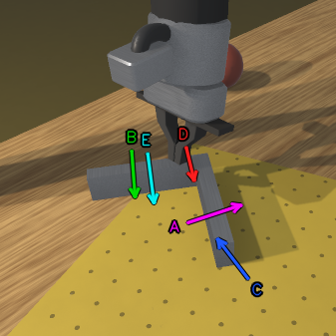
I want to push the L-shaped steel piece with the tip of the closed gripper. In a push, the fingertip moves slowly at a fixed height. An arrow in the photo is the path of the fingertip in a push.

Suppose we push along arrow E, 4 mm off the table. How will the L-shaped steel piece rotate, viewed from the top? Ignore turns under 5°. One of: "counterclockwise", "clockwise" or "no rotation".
counterclockwise
